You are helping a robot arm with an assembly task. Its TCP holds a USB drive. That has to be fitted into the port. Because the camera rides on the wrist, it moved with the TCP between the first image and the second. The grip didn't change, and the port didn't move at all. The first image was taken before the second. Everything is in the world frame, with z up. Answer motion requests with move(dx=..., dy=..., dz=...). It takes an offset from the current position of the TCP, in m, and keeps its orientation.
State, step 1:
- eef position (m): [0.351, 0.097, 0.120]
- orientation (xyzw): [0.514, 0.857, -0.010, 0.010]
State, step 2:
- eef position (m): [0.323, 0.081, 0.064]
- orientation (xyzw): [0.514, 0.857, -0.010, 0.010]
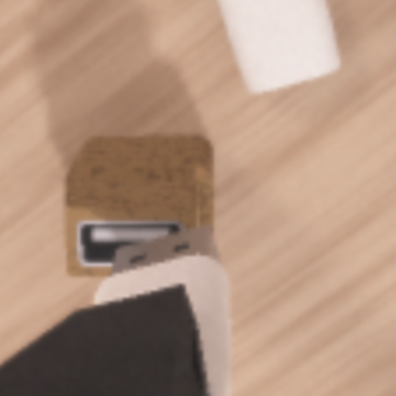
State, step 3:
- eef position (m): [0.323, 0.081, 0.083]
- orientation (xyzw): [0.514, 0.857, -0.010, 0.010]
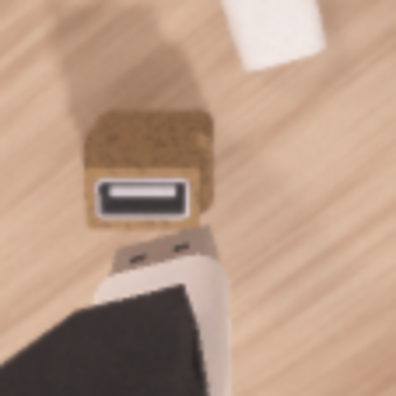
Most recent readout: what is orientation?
[0.514, 0.857, -0.010, 0.010]

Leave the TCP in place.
move(dx=0.000, dy=0.000, dz=0.000)

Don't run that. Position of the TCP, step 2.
[0.323, 0.081, 0.064]
